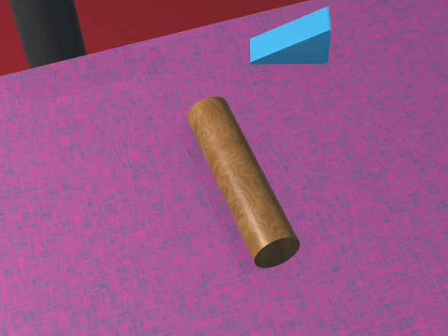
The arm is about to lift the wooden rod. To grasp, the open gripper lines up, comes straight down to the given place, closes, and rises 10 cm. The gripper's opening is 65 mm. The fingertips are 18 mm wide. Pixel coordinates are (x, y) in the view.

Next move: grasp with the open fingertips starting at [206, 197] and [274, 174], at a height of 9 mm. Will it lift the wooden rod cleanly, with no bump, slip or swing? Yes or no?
Yes
